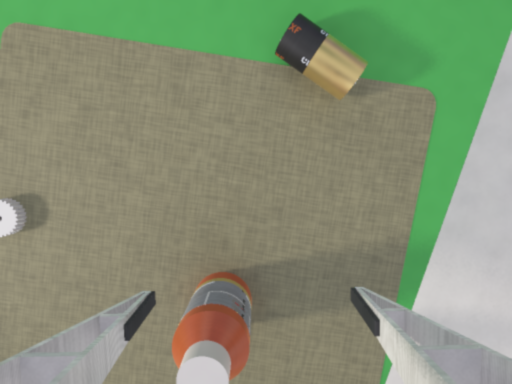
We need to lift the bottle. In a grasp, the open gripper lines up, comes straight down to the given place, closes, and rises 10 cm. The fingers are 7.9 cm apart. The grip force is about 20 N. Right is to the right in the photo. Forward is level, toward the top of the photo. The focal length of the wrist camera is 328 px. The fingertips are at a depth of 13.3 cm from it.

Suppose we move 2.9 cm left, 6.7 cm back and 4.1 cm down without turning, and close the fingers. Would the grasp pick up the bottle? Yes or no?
Yes

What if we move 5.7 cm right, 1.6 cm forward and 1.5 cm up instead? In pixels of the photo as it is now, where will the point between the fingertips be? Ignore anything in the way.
(413, 268)

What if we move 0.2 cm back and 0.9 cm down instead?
(253, 292)

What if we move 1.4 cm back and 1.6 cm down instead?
(253, 310)

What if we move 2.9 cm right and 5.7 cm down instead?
(304, 255)
